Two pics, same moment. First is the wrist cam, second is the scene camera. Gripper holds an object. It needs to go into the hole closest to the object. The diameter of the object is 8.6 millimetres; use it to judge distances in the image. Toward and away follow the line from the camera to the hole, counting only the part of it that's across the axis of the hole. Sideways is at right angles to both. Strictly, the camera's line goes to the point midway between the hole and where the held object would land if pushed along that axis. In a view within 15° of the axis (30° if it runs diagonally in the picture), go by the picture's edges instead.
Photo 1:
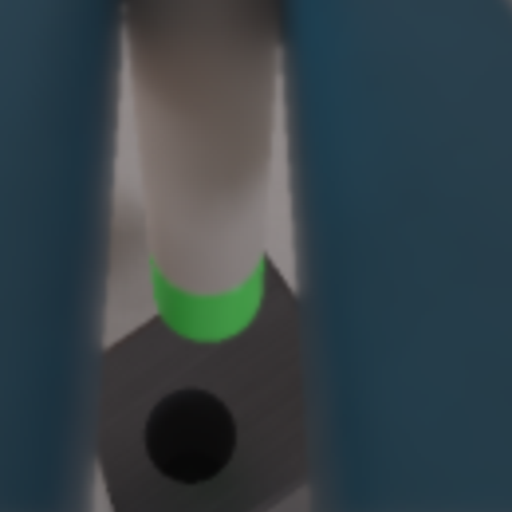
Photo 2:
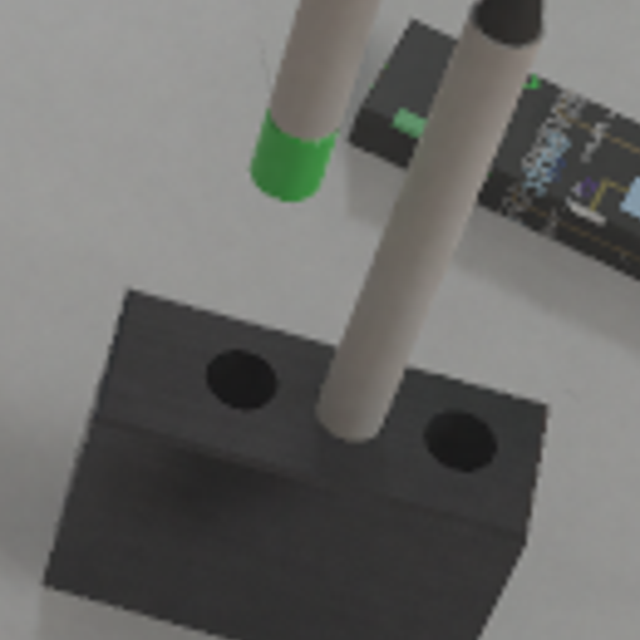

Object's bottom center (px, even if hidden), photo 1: (207, 290)
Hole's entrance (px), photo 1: (190, 435)
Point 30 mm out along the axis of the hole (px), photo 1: (187, 373)
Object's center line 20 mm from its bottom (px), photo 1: (206, 206)
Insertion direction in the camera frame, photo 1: [0.00, 0.47, 0.88]
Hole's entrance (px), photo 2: (241, 380)
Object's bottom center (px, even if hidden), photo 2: (284, 177)
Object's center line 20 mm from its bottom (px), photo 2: (317, 74)
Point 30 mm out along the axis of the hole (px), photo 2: (292, 239)
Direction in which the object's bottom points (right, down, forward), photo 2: [-0.05, 0.58, 0.82]
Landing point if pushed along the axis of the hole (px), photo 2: (211, 385)
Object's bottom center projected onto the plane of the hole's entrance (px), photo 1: (207, 397)
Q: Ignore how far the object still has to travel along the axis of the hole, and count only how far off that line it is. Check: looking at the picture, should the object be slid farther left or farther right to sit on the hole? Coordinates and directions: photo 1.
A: Farther left
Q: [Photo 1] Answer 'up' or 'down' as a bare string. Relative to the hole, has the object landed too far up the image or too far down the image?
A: up
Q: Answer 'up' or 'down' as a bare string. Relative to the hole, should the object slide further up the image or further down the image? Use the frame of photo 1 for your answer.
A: down
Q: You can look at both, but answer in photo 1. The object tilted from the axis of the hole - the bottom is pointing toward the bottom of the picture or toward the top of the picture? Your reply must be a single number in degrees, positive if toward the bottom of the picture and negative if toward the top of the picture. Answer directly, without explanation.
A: 3
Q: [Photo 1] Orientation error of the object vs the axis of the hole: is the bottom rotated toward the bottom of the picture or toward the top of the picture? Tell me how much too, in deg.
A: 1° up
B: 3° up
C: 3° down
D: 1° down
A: C
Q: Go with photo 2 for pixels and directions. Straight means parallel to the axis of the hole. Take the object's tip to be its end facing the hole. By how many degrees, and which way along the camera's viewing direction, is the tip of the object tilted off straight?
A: 3° away from the camera
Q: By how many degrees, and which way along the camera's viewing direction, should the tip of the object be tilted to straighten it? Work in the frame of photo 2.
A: 3° toward the camera
